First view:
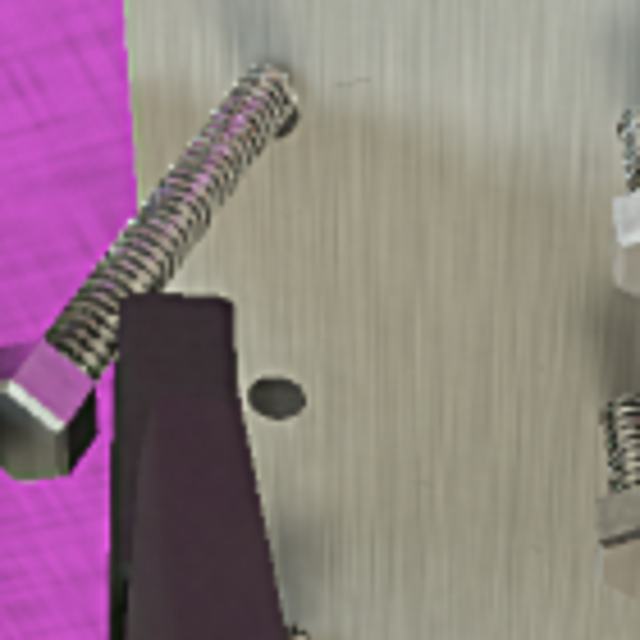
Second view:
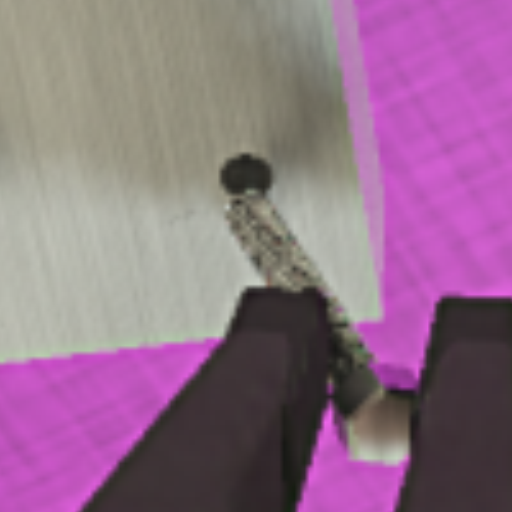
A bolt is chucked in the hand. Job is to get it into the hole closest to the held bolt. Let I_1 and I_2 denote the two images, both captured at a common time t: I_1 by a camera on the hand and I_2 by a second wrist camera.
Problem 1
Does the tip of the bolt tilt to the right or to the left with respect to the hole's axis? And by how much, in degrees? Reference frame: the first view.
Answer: 20° right
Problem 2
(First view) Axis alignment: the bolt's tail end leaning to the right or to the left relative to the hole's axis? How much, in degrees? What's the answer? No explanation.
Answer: 20° left
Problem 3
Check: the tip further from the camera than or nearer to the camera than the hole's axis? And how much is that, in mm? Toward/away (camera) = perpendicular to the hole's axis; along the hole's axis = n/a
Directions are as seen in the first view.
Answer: 2.7 mm nearer
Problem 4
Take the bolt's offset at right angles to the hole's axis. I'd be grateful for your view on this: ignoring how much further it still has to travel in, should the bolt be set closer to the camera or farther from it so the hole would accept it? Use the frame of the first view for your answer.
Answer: farther
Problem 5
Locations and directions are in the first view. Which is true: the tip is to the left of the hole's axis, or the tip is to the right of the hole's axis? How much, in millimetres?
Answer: 0.1 mm right
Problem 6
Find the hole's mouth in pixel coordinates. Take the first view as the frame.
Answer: (266, 114)
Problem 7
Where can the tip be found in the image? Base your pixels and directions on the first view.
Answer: (269, 89)
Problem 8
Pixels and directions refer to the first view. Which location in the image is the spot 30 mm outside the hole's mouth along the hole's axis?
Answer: (229, 477)
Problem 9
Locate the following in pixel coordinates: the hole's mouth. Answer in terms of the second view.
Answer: (246, 177)
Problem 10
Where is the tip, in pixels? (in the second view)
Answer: (247, 211)
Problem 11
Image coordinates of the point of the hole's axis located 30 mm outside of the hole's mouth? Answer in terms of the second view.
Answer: (224, 386)
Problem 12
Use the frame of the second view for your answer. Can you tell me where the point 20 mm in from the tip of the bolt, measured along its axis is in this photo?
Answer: (329, 335)
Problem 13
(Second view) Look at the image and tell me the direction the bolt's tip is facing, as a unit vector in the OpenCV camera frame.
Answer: [-0.45, -0.48, 0.75]
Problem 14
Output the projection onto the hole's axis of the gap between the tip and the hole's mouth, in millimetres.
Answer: 0.8
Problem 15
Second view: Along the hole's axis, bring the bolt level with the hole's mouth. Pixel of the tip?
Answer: (248, 206)
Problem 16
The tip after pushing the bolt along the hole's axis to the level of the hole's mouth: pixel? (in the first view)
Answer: (270, 82)
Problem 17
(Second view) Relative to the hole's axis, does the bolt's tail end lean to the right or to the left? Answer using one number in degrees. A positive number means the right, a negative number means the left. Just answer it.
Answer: 20
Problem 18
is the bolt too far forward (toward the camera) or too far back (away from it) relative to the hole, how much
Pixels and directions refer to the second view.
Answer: too far back, 2.7 mm
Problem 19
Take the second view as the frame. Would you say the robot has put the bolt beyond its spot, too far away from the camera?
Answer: Yes
